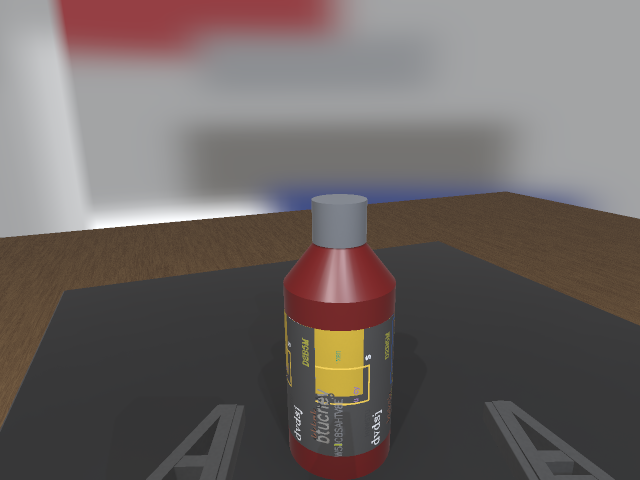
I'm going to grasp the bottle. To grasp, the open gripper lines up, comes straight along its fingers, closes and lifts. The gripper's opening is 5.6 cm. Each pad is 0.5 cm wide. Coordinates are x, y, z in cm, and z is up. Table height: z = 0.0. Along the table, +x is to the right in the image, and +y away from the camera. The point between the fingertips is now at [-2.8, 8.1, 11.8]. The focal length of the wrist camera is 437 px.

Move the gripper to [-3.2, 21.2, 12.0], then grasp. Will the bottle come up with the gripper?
Yes.
